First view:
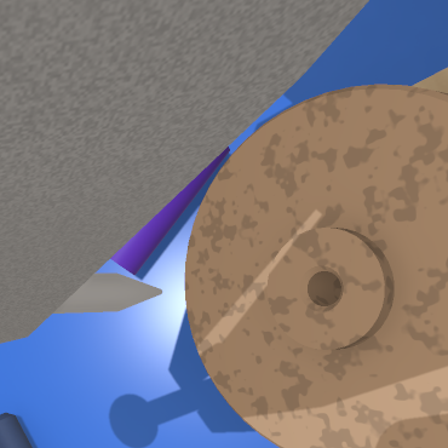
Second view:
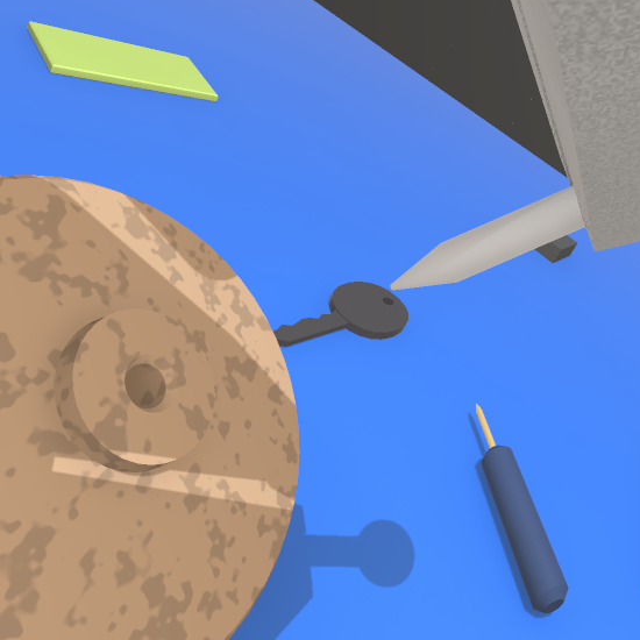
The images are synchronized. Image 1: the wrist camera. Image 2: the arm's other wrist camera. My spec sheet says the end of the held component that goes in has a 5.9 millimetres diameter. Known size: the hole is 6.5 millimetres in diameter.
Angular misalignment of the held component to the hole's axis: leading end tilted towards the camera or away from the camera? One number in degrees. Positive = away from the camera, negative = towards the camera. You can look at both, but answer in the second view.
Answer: 0
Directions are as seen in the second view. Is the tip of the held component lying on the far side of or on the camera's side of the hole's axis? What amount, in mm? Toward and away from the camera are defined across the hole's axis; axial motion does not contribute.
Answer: 0 mm
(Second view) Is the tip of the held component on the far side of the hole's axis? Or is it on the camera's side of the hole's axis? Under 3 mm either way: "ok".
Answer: ok
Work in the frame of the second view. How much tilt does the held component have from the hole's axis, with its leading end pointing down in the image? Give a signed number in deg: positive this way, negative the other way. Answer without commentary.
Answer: 0
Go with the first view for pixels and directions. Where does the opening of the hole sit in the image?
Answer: (320, 288)
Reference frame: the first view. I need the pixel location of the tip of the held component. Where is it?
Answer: (160, 291)
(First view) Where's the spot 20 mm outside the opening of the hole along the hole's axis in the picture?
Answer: (242, 289)
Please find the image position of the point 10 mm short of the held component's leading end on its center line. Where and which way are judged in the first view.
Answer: (109, 292)
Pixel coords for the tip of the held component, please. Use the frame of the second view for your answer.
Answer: (391, 287)
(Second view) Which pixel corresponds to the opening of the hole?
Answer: (152, 383)
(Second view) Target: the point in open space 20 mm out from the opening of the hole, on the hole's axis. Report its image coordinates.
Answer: (278, 328)
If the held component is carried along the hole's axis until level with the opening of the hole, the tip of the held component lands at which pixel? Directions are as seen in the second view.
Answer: (156, 389)
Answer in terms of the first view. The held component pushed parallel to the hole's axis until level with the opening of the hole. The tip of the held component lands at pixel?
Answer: (314, 289)
